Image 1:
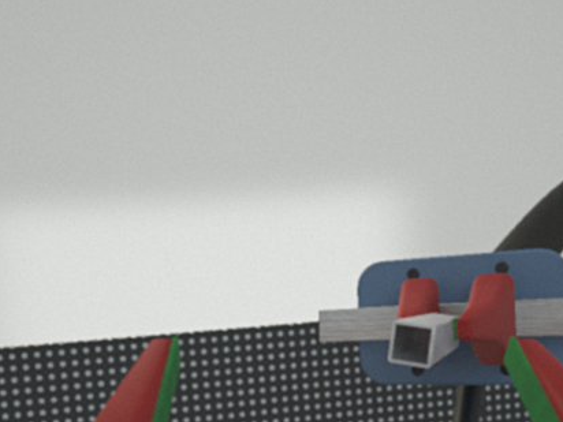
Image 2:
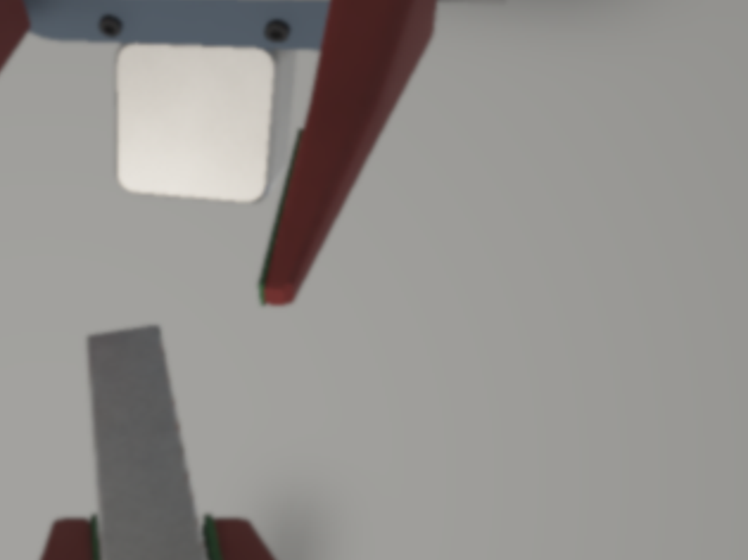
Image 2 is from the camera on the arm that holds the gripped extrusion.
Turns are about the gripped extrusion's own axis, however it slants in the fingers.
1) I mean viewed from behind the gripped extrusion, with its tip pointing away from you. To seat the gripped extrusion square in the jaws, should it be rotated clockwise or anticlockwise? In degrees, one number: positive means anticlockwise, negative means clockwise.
-10
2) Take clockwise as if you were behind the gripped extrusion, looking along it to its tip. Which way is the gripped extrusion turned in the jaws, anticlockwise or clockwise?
anticlockwise
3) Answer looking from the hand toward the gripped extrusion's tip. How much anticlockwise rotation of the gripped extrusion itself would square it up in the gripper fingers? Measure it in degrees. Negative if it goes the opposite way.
-10
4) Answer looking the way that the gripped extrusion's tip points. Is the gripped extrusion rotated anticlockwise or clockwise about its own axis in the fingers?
anticlockwise
